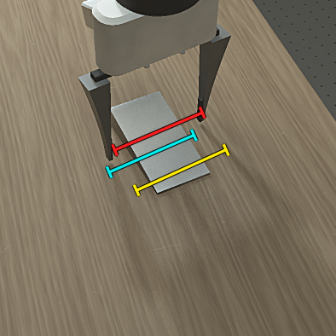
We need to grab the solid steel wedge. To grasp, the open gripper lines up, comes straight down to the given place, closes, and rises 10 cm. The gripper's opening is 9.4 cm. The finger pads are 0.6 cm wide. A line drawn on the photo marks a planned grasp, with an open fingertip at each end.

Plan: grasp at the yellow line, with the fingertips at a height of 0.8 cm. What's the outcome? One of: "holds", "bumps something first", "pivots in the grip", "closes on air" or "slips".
closes on air
